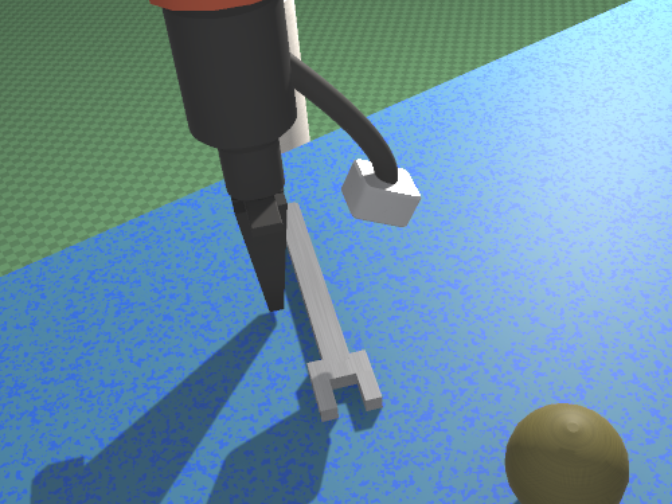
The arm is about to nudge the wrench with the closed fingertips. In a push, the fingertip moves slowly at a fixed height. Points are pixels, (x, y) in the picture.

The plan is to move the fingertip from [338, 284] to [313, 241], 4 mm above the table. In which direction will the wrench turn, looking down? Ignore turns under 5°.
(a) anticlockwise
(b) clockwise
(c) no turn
c
